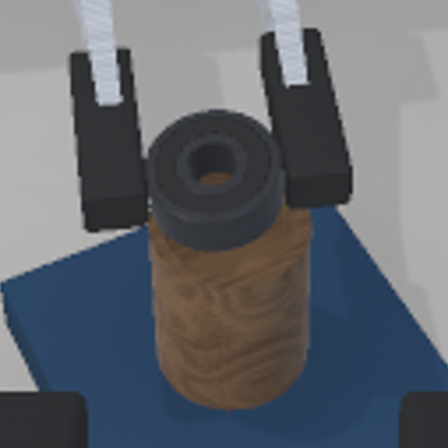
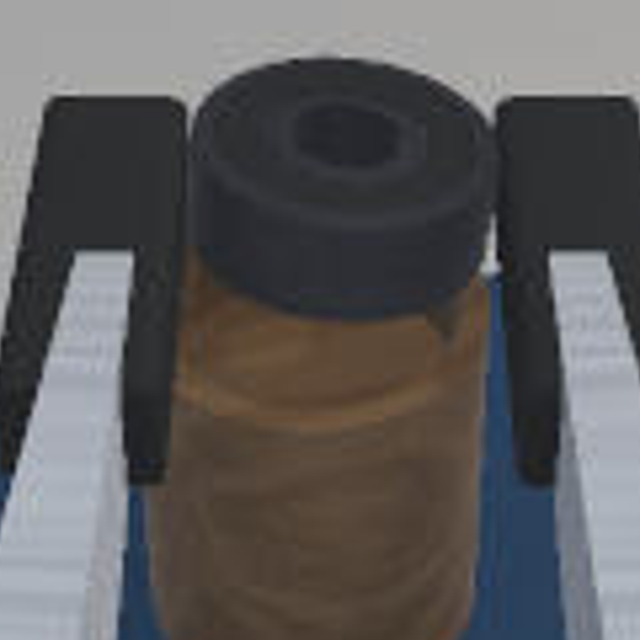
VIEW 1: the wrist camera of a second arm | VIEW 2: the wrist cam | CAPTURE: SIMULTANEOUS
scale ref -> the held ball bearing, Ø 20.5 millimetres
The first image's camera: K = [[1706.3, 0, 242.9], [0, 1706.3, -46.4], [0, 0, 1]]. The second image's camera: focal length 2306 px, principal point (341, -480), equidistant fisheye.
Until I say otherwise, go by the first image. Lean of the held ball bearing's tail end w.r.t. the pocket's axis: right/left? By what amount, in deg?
Left, 4°

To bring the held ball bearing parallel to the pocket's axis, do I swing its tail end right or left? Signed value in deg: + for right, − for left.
4

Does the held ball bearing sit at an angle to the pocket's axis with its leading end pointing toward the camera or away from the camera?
Away

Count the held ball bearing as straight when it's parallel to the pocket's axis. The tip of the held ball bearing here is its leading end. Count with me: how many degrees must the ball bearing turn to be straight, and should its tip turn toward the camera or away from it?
6 degrees, toward the camera.
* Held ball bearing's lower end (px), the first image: (217, 194)
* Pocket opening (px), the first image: (230, 222)
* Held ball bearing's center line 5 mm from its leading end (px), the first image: (214, 174)
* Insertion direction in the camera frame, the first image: [0.01, 0.76, 0.65]
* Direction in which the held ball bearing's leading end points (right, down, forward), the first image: [0.08, 0.68, 0.73]
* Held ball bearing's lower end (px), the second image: (336, 230)
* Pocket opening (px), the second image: (309, 302)
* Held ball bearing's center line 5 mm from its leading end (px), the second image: (342, 170)
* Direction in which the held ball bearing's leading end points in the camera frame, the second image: [-0.09, 0.95, 0.31]
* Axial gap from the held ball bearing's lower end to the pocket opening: 7 mm
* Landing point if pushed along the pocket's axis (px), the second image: (336, 303)
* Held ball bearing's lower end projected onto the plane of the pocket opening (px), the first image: (218, 223)

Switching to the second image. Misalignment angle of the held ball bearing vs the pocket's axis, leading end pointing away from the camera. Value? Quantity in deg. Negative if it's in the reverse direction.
-6

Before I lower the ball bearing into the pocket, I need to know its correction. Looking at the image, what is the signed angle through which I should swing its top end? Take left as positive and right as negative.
5°

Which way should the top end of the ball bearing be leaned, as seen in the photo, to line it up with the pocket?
Left

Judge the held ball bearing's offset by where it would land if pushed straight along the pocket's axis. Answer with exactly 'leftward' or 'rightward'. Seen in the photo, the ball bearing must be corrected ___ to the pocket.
leftward

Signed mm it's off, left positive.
-2 mm
